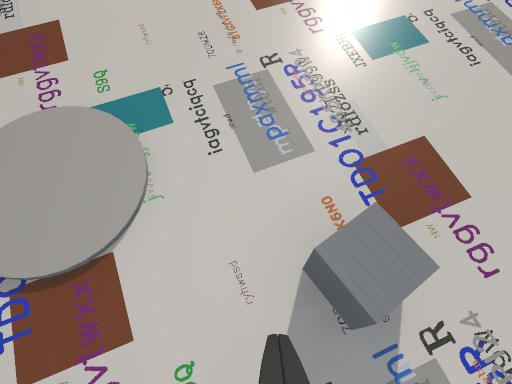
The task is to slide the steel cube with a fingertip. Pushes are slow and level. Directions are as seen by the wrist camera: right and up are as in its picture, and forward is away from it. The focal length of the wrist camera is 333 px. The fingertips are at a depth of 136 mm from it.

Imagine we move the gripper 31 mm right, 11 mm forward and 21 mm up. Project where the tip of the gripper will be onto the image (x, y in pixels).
[345, 280]

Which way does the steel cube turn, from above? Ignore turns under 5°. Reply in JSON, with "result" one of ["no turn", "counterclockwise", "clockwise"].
{"result": "no turn"}
